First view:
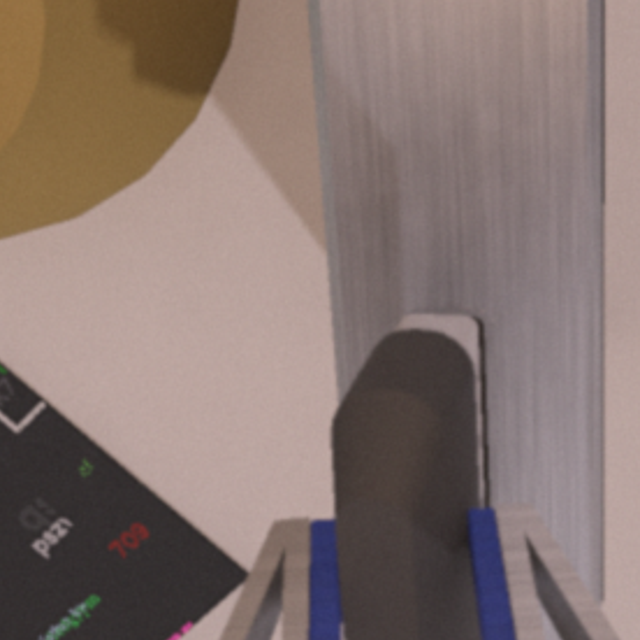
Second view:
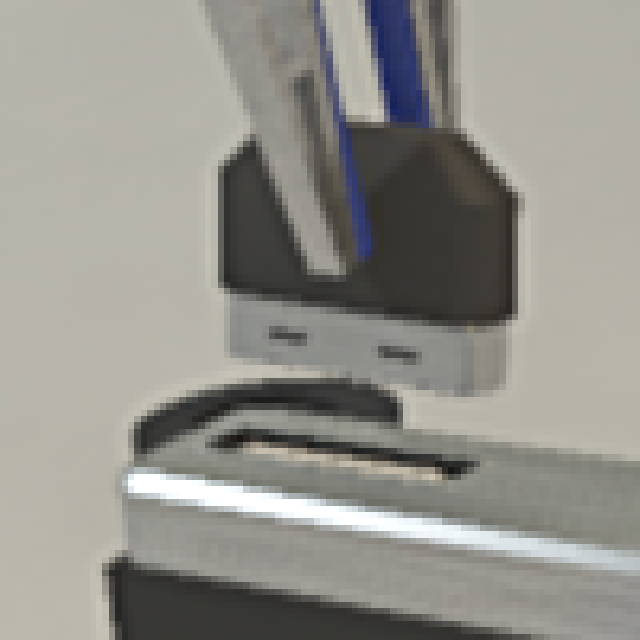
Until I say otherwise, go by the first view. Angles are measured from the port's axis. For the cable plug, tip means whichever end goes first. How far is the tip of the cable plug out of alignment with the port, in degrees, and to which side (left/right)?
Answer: 8 degrees, right

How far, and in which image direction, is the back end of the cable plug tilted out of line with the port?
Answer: 8° to the left

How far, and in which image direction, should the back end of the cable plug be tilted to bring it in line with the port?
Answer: 8° to the right

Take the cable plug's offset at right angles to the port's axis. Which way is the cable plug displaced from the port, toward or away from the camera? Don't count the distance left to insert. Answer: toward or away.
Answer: toward
